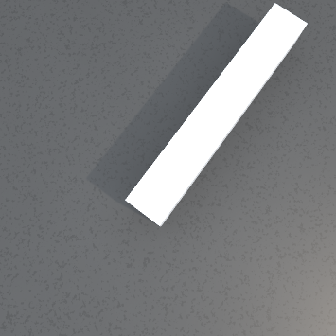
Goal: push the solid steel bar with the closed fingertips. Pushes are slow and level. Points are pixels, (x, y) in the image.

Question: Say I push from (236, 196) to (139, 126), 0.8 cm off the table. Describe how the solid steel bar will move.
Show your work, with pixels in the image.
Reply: In the image, it goes mostly left.
The center of mass is at (218, 114).
The push's line passes below the center of mass.
Pushing left, below the center of mass, turns it clockwise.
Answer: It slides, and turns clockwise by about 40° (seen from above).
